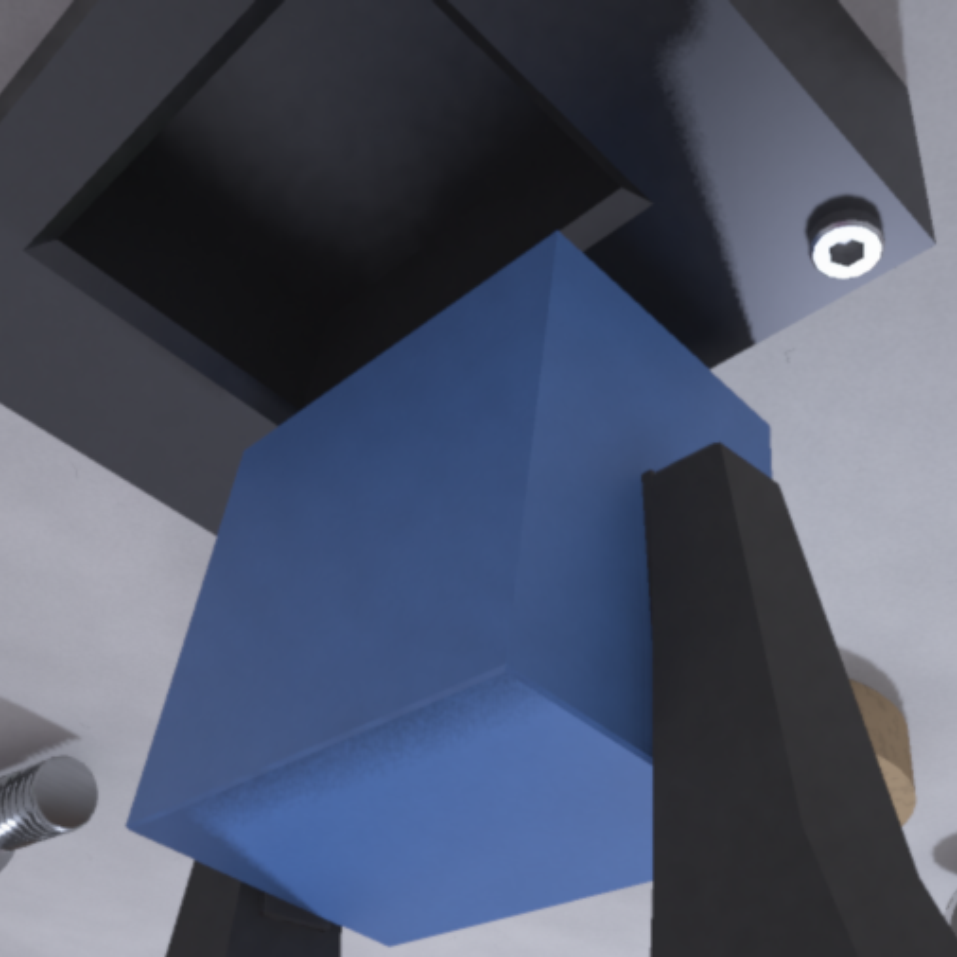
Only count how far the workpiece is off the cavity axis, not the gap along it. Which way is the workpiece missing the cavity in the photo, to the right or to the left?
It's missing it to the right.
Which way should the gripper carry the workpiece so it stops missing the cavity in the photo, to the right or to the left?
It should carry it to the left.
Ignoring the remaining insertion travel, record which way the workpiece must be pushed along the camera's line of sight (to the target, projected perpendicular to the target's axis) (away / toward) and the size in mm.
Toward, 17.1 mm
